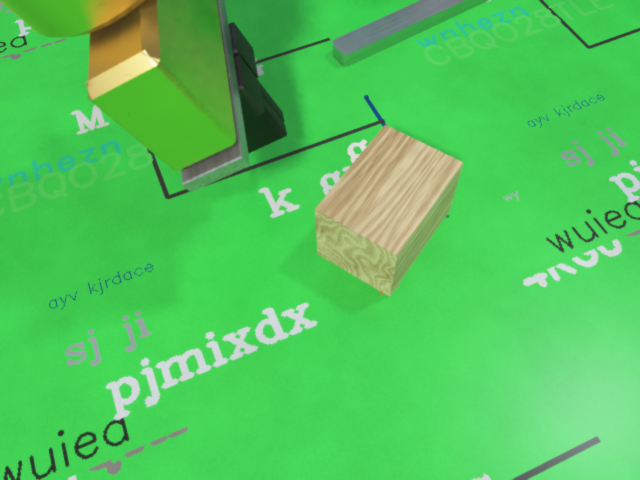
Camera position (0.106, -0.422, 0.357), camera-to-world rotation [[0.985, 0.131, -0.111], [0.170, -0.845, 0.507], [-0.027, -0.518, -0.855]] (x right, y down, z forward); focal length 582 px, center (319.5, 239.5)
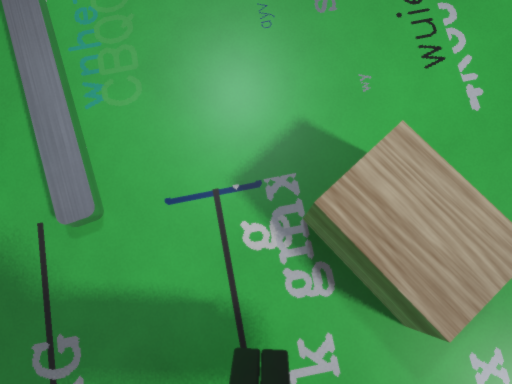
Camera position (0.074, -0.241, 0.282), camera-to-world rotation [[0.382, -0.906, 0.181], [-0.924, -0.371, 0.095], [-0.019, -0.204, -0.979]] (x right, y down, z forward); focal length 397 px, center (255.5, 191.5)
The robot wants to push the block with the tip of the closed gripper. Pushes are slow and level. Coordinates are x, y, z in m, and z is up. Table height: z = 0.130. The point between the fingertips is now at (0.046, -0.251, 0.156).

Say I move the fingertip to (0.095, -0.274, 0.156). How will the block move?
It slides along with almost no turn.
